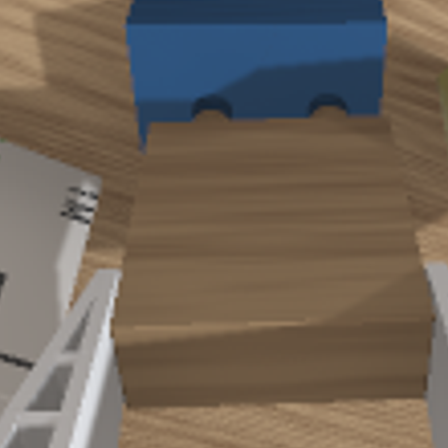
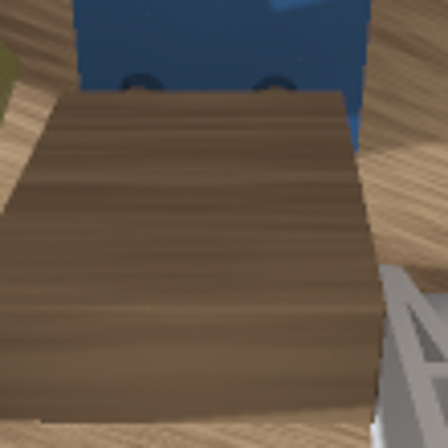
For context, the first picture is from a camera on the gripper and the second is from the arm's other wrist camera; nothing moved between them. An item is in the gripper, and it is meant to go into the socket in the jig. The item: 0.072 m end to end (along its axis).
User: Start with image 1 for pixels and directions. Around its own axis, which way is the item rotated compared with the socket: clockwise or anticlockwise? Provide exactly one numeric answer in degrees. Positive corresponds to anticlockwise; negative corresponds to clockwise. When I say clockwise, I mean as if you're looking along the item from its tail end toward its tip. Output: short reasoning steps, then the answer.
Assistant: Across its tip, its midline runs from (192, 127) to (348, 121)
Matched to the socket, that would run from (192, 125) to (347, 123)
So it's rolled about 1° anticlockwise
Answer: 1
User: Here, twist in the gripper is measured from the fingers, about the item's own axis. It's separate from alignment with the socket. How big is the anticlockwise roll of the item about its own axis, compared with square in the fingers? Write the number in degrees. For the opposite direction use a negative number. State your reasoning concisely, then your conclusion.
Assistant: Across its tip, its midline runs from (192, 127) to (348, 121)
Square in the fingers, that would run from (192, 125) to (347, 123)
So it's rolled about 1° anticlockwise
Answer: 1
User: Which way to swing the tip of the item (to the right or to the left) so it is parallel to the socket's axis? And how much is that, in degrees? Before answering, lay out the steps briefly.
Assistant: Tip at (270, 124)
50 mm back along its center line: (272, 273)
If it were straight, that would be at (270, 276)
The difference has a component of 2.0 px to the right
At about 6.04 px/mm, that's 2.0 / 6.04 = 0.3 mm
Its tail end leans asin(0.3 / 50) = 0° that way
Answer: 0°
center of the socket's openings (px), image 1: (269, 112)
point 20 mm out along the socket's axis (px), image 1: (270, 162)
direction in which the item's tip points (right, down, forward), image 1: [-0.03, -0.64, 0.76]
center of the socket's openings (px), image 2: (208, 96)
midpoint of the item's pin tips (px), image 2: (207, 107)
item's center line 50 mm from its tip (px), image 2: (187, 260)
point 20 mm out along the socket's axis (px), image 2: (203, 142)
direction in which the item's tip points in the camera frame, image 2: [0.01, -0.55, 0.84]
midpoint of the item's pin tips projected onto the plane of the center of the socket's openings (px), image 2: (208, 97)
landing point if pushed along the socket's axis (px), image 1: (270, 112)
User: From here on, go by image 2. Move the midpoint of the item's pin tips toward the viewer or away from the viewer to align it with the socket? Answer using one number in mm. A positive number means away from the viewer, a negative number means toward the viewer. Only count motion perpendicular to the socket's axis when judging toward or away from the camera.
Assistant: -0.1
